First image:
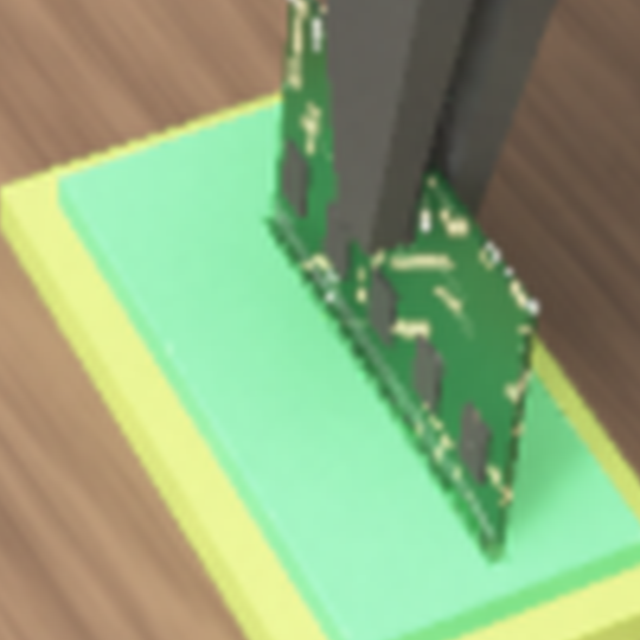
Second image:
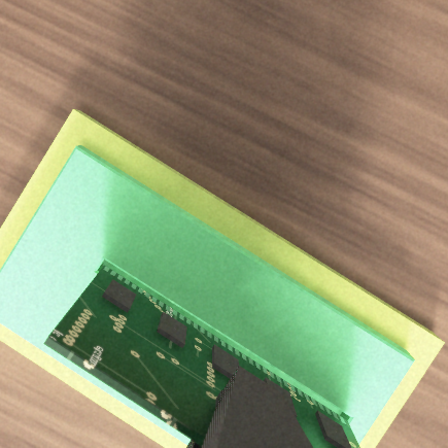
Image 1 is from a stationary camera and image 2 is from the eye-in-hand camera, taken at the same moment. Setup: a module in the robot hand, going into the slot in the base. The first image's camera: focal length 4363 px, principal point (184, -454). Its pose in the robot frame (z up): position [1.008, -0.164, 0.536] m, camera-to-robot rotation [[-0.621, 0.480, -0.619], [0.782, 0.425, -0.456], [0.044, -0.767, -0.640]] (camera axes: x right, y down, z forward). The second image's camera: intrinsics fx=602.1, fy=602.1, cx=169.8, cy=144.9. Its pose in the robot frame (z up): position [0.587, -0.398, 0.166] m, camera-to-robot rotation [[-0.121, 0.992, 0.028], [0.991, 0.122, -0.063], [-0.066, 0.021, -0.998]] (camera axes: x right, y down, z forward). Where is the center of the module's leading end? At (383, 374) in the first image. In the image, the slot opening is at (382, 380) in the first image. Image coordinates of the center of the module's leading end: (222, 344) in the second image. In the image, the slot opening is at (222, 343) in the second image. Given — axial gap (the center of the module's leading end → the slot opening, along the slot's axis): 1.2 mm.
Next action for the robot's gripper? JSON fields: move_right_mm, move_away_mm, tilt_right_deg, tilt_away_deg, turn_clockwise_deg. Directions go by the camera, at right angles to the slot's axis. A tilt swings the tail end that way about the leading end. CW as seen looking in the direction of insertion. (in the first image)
{"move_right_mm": -0.2, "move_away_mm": -0.2, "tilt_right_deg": 0, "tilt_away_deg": 0, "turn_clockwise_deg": 0}
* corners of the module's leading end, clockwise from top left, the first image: (276, 220), (285, 217), (499, 539), (490, 543)
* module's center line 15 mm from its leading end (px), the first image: (391, 310)
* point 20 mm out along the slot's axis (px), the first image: (391, 293)
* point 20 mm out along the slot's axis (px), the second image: (224, 375)
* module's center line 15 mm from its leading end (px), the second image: (224, 367)
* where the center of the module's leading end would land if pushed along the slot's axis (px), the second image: (222, 342)
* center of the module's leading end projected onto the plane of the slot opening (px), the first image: (383, 379)

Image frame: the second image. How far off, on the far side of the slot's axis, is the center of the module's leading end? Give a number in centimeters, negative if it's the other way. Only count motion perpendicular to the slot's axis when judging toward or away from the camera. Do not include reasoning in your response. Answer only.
-0.02
